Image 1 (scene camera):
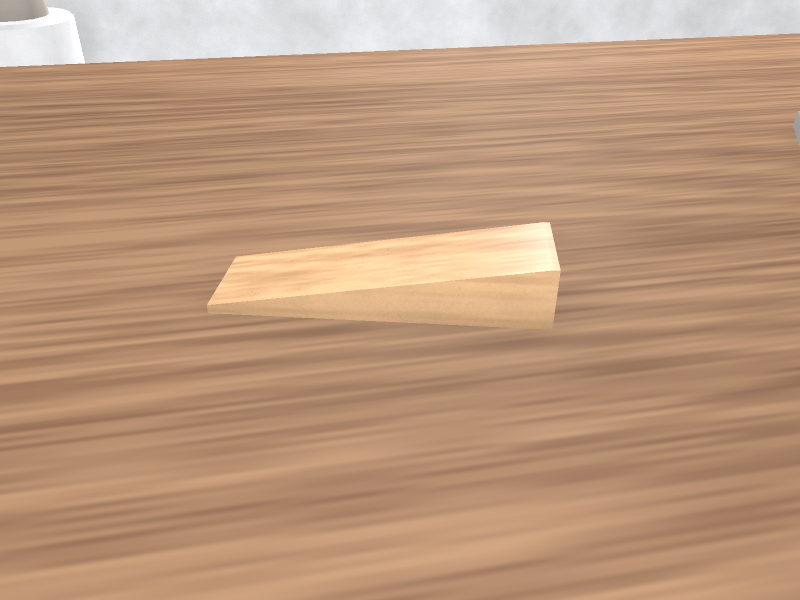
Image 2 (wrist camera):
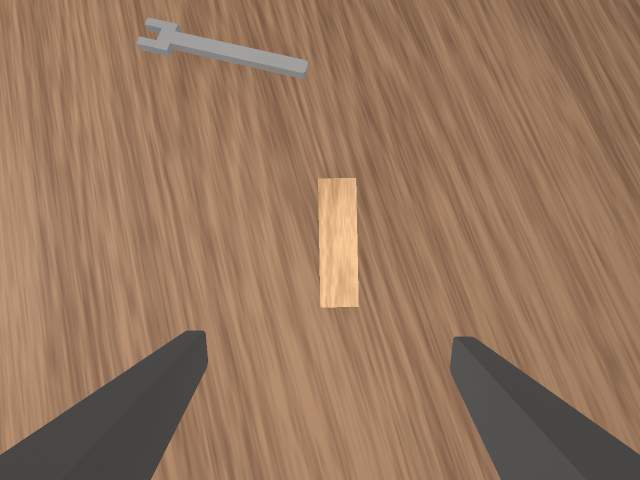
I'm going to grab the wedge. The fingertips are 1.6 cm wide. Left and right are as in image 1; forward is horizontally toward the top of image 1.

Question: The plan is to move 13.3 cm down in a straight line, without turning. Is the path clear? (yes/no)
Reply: yes
